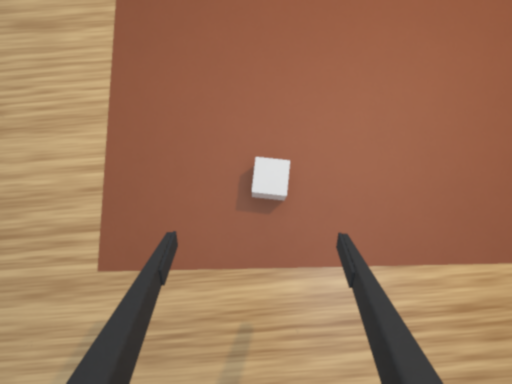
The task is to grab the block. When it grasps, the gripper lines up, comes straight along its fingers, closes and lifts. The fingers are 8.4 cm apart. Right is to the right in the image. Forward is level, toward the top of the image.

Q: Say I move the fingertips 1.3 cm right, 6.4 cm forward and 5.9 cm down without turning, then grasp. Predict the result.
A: It slips out as the fingers close.

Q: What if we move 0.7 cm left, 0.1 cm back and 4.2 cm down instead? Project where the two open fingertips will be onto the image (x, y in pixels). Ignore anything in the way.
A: [181, 242] and [311, 244]

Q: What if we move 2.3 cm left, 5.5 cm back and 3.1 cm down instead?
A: [145, 335] and [288, 336]

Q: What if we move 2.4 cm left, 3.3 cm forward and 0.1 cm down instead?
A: [136, 177] and [290, 179]

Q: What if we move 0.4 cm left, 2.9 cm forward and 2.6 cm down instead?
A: [182, 192] and [317, 193]
